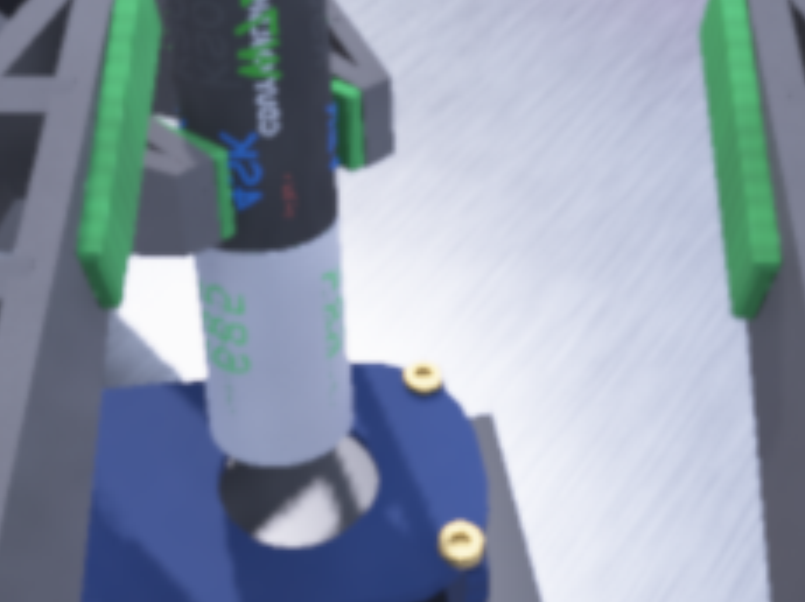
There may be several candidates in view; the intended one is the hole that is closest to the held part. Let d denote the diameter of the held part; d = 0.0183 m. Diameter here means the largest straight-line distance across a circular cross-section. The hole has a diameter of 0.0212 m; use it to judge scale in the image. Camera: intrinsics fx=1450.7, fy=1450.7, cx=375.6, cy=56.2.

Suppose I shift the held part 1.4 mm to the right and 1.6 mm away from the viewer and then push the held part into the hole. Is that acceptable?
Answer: Not yet. That move goes the wrong way. Tilt the held part's back end 13° toward the viewer, pivoting on its bottom. Shift the held part 1.4 mm to the right and 1.6 mm toward the viewer. Then guide it straight in.
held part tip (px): (282, 421)
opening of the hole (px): (297, 476)
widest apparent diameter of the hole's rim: 161 px
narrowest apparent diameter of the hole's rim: 131 px
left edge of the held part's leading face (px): (211, 428)
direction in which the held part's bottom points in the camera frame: [0.04, 0.92, 0.40]
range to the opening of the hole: 19.9 cm
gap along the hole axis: 9.3 mm
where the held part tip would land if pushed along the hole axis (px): (285, 467)
